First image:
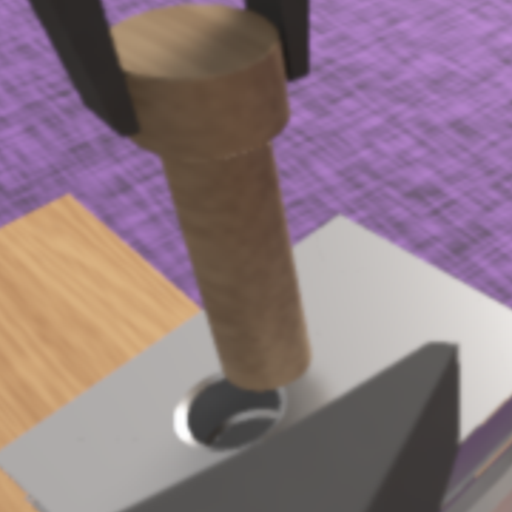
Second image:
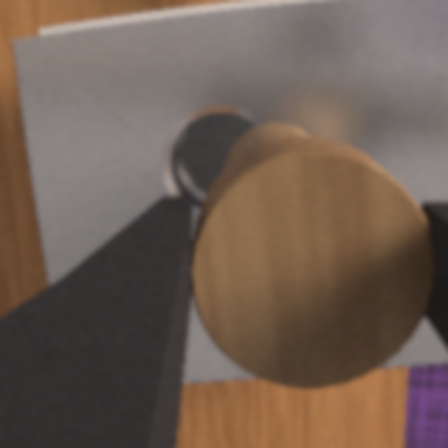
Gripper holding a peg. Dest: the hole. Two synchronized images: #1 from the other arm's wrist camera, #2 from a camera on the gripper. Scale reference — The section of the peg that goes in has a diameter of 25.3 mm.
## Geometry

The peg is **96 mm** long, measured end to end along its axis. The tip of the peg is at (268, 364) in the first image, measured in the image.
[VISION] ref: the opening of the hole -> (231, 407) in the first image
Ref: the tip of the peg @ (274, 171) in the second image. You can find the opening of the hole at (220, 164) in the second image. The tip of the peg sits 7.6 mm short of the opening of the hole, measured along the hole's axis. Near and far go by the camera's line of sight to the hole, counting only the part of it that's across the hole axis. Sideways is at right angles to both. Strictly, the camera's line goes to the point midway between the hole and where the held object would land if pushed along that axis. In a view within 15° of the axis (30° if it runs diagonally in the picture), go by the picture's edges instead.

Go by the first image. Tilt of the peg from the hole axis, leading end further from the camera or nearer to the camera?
Nearer
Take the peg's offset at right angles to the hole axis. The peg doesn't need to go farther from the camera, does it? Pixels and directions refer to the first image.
No, it doesn't.
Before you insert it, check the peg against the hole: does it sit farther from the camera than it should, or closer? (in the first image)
Farther
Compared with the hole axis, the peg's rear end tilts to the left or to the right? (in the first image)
Right
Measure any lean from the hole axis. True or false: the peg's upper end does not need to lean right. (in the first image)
true
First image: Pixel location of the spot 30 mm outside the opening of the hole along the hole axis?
(197, 336)
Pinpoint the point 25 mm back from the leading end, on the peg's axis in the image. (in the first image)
(252, 297)
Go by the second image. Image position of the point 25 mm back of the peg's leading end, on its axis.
(281, 188)
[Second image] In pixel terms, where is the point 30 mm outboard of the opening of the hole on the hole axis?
(206, 183)
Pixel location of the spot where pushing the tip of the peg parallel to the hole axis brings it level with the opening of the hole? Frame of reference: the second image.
(276, 167)
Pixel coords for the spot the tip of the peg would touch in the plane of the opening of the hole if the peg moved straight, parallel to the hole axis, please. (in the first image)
(275, 381)
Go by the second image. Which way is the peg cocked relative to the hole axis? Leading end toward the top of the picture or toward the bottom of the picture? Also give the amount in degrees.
0°
